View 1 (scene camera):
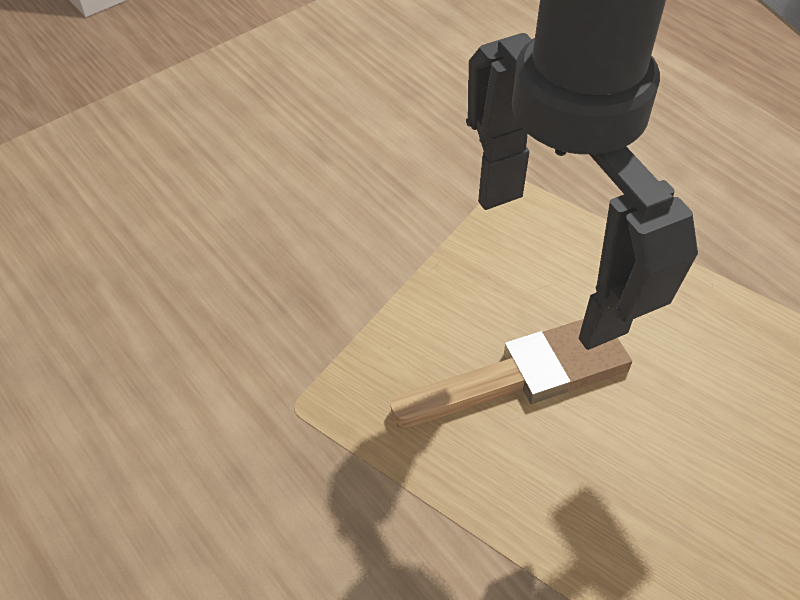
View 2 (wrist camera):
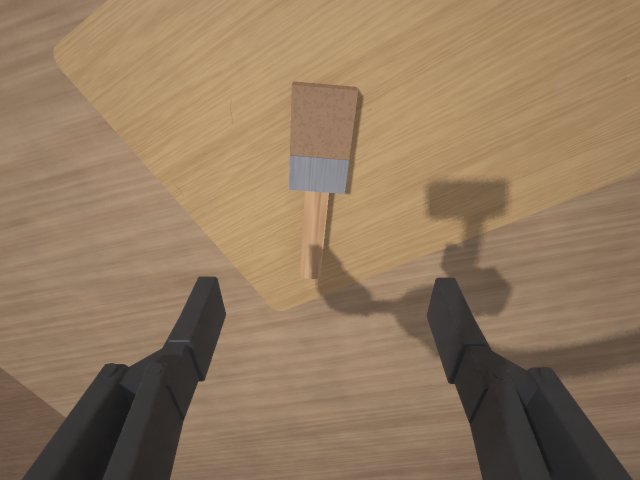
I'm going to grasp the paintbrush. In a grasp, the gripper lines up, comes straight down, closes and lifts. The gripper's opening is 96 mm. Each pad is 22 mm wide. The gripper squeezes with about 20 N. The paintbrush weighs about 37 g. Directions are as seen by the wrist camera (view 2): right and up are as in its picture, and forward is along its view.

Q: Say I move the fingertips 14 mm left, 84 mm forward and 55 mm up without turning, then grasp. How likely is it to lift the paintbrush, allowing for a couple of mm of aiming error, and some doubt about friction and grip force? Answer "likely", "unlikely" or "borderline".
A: unlikely

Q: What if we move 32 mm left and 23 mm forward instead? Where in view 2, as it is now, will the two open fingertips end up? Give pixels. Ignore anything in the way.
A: (175, 289) and (356, 290)

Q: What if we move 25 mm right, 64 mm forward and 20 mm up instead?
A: (289, 250) and (436, 250)
